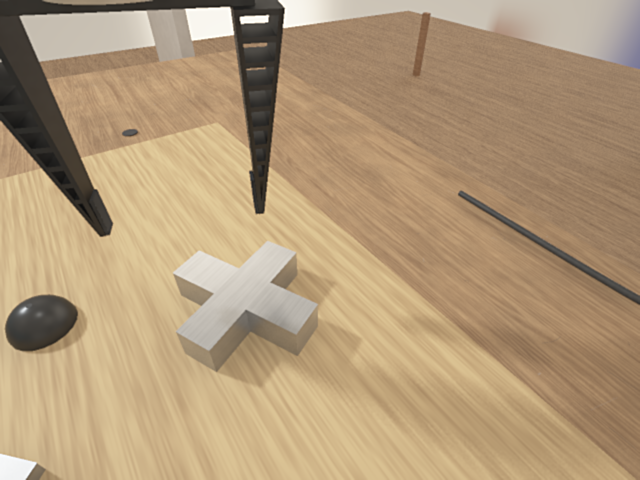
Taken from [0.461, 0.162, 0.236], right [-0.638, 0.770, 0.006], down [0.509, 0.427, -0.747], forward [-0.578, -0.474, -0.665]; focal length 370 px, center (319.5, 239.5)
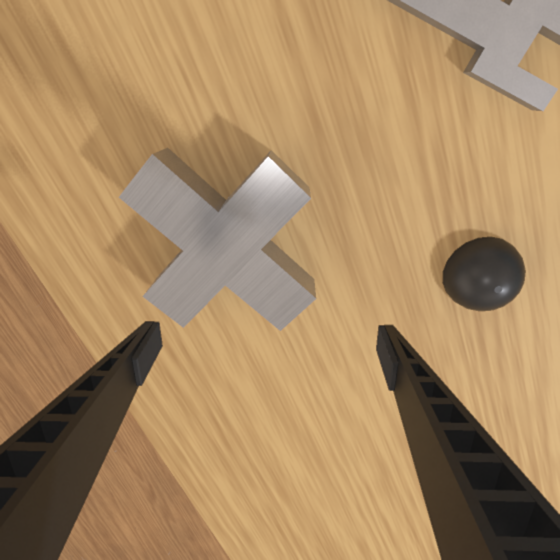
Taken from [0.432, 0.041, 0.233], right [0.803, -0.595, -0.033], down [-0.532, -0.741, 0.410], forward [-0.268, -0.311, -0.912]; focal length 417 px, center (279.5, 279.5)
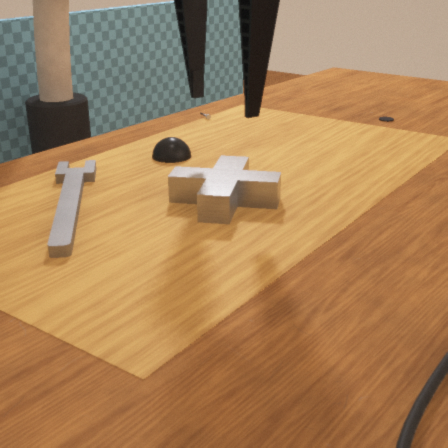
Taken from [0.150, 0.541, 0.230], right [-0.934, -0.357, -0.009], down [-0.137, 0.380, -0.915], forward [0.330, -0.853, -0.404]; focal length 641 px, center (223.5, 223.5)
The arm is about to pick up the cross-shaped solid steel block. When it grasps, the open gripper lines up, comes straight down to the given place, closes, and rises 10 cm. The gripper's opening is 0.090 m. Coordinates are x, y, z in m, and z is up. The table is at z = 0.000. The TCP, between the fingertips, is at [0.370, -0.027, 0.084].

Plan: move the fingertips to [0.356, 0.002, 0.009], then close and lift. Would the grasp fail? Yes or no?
No

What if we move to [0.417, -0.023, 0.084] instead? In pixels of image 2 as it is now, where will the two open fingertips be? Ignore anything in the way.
[241, 264] and [477, 266]

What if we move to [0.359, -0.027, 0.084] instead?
[143, 346] and [354, 349]

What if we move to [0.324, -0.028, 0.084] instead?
[88, 384] and [288, 388]

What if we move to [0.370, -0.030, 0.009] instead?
[201, 268] and [355, 270]
